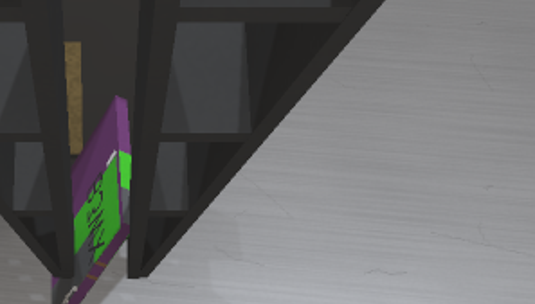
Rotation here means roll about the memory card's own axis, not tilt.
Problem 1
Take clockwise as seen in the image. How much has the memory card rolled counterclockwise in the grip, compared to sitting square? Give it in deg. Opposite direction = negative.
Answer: -27.4
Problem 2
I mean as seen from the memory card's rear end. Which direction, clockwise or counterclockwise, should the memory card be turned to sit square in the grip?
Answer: Counterclockwise
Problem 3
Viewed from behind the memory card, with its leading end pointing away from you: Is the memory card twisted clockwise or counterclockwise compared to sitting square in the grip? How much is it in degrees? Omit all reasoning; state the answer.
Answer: 27.4° clockwise
